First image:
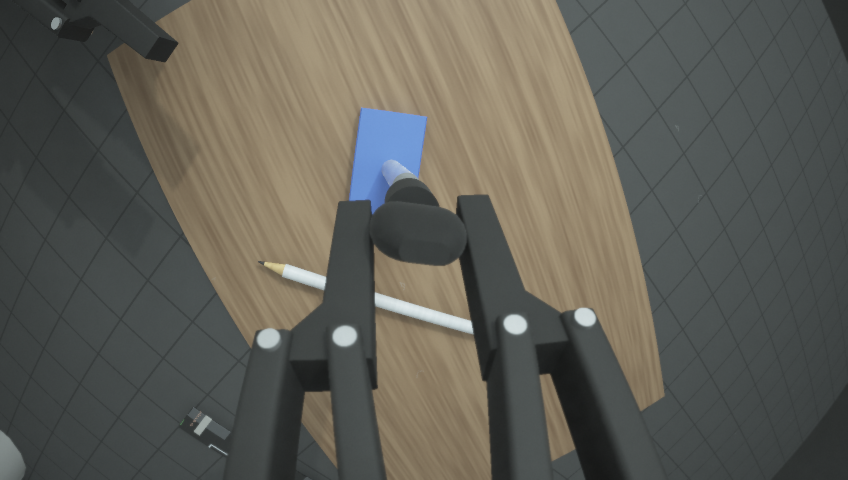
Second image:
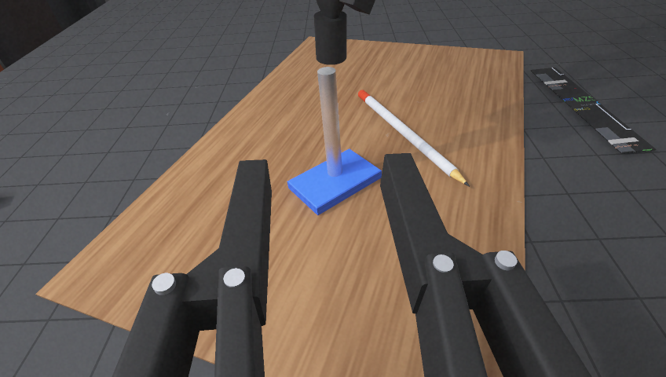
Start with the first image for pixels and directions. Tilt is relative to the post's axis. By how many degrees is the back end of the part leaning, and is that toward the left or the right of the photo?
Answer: 4°, toward the left.

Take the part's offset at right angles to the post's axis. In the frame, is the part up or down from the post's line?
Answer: It's down from the line in the frame.

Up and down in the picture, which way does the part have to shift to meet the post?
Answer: Up

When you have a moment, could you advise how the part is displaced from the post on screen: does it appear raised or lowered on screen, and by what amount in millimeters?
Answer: Lowered, 4.4 mm
